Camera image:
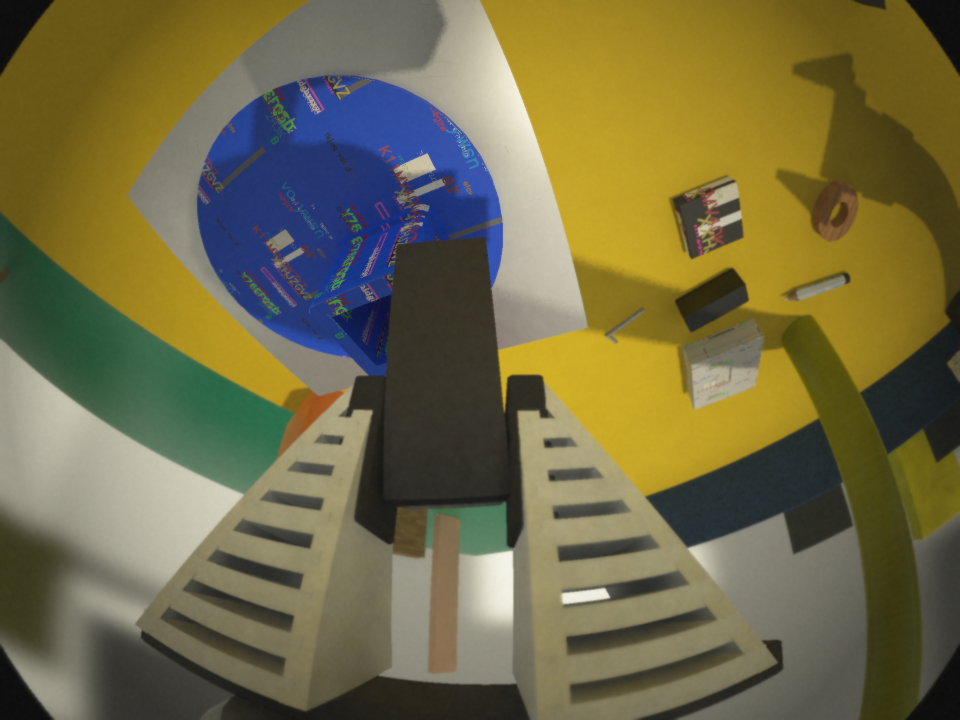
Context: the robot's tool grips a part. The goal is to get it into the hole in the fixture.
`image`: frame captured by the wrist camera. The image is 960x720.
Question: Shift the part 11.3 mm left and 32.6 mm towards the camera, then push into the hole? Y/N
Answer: No. That move goes the wrong way. Swing the part's rear end 8° left and 12° towards the camera, pivoting on its tip. Twist it 20° counterclockwise, as seen from its rear end. Move the part 11.3 mm left and 32.6 mm away from the camera. Then guide it straight in.
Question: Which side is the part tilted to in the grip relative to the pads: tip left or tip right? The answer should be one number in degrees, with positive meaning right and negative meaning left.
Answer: -4
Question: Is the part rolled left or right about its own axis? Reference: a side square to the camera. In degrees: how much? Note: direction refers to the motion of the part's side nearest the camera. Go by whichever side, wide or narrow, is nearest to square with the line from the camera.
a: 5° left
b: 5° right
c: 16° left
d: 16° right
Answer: a
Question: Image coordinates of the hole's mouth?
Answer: (386, 332)
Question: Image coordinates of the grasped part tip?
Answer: (445, 266)
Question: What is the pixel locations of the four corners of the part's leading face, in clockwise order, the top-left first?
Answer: (402, 243), (481, 237), (481, 286), (414, 290)
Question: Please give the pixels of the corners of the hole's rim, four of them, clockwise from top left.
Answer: (332, 317), (400, 290), (440, 348), (376, 365)
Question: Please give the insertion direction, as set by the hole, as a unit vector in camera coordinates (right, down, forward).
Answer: [0.01, -0.77, 0.64]
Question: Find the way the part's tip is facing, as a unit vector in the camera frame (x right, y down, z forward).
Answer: [-0.07, -0.90, 0.44]
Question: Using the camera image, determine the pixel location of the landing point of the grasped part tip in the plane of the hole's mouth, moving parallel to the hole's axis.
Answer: (446, 253)
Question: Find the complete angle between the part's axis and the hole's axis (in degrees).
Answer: 15
